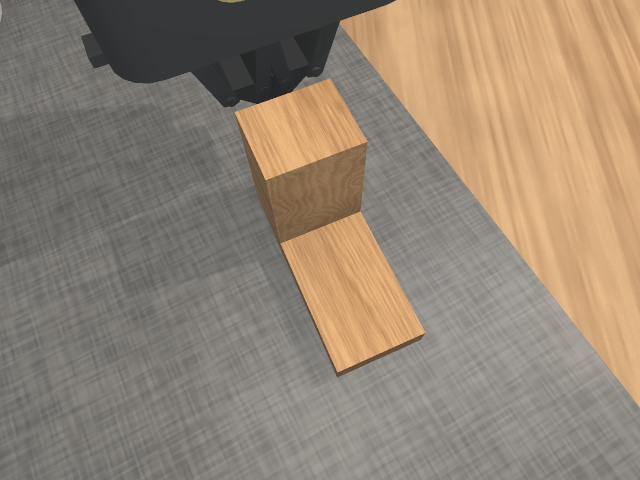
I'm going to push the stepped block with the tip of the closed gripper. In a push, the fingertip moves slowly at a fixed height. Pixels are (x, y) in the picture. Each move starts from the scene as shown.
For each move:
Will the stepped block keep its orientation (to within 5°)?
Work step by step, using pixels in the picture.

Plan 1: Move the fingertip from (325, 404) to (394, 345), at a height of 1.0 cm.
Center of mass: (316, 204)
Looking along the push, its line passes 7.1 cm right of the center of mass.
Pushing on the right turns it counterclockwise.
Answer: No

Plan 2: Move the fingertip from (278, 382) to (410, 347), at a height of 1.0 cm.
Center of mass: (316, 204)
Looking along the push, its line passes 7.2 cm right of the center of mass.
Pushing on the right turns it counterclockwise.
Answer: No
